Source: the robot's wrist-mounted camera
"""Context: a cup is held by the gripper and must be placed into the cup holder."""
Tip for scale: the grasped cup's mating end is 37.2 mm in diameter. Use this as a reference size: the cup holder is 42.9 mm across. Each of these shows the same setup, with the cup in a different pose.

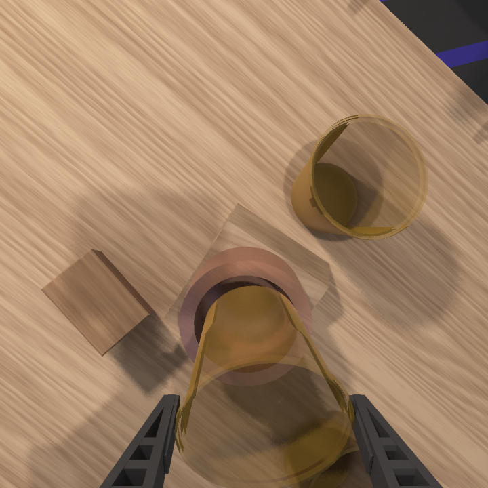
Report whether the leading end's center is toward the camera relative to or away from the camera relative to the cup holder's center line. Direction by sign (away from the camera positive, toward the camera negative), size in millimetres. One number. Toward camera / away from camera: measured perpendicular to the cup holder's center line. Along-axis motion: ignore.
-2.2

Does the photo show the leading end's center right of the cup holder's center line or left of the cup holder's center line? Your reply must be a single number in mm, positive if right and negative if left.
2.3
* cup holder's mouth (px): [245, 325]
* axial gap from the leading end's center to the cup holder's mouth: 6.5 mm

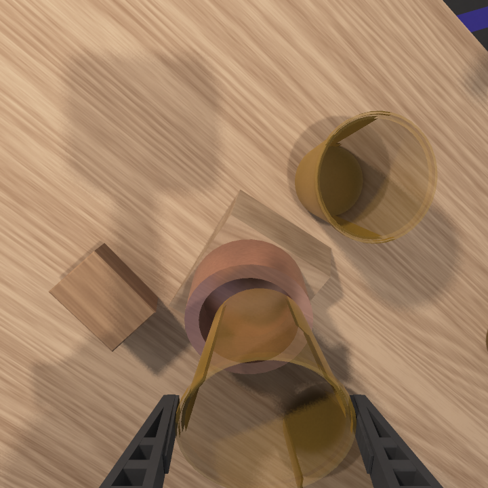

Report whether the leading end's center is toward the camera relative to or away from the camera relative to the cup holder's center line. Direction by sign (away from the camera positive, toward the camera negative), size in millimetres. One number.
-4.3

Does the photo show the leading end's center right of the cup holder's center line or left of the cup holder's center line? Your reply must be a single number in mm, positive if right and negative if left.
4.1
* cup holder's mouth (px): [248, 322]
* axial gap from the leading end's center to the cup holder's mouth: 11.8 mm

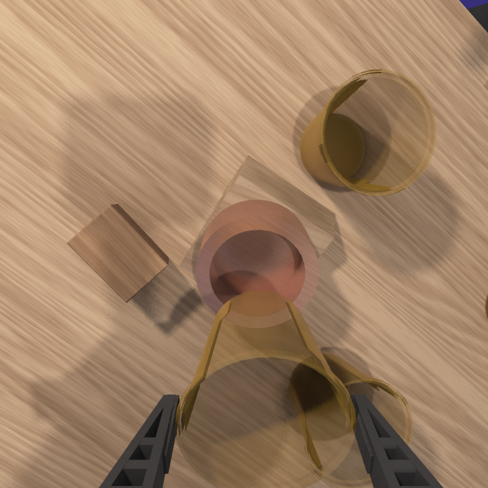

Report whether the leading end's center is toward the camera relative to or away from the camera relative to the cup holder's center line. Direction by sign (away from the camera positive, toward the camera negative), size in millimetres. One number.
12.7

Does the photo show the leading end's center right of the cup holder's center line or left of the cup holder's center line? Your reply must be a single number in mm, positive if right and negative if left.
-0.9
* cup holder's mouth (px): [257, 275]
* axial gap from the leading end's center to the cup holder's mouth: 26.2 mm

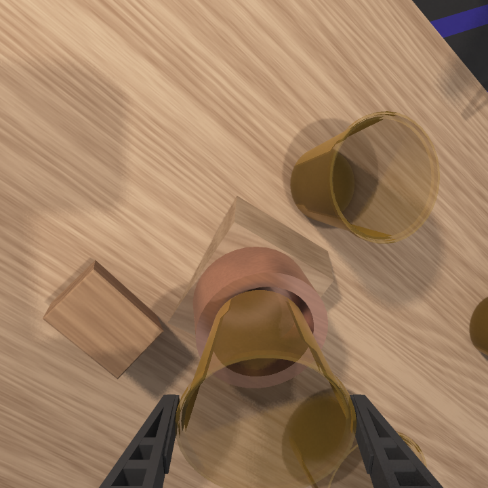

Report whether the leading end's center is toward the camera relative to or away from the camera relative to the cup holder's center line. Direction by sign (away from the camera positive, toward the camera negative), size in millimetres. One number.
-3.7

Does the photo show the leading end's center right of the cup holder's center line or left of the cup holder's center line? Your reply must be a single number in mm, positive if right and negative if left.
-1.3
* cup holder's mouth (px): [263, 333]
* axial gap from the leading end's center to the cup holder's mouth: 3.0 mm

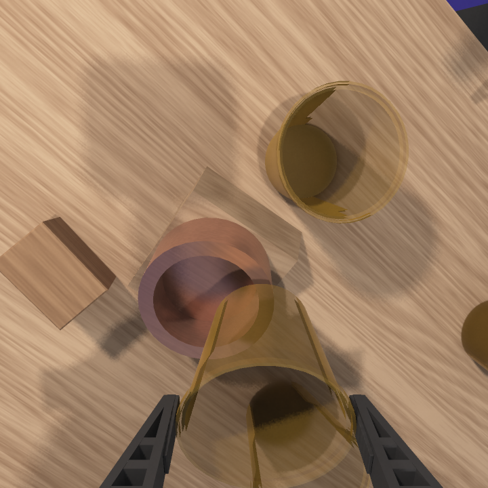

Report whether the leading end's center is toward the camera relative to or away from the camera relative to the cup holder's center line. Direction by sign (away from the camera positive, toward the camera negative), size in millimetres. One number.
4.0

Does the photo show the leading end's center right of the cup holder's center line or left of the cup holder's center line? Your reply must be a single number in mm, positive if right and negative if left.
22.4
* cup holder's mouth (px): [206, 304]
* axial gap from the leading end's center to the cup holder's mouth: 6.4 mm

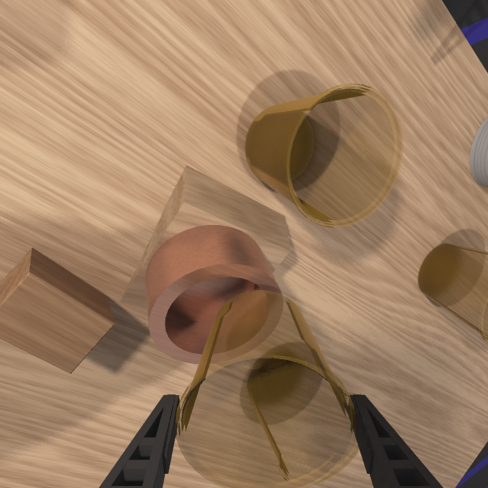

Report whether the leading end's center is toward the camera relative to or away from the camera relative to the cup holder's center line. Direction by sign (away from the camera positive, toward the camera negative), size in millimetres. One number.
5.7

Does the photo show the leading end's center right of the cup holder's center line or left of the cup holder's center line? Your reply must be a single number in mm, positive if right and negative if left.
13.8
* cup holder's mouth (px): [218, 318]
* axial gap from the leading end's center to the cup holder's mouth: 8.8 mm

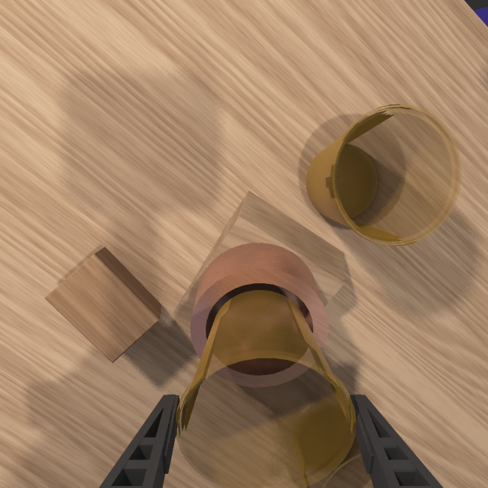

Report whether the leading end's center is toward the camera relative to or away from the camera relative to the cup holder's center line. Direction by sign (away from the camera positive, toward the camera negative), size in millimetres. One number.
0.0

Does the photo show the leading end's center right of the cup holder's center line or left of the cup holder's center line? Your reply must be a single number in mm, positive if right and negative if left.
0.0
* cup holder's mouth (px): [259, 331]
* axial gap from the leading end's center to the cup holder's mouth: 0.2 mm
